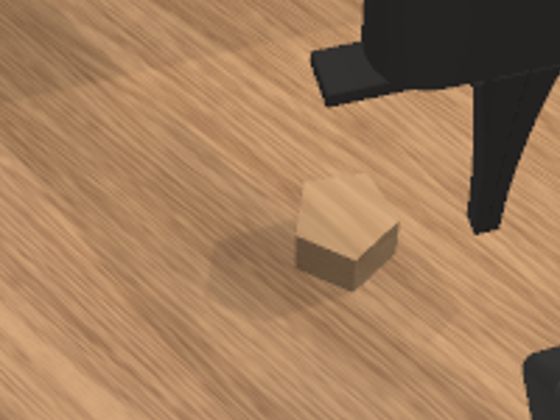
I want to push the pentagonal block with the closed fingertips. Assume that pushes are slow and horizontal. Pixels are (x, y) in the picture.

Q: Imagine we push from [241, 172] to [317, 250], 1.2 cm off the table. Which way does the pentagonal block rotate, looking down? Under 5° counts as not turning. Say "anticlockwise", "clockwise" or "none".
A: anticlockwise
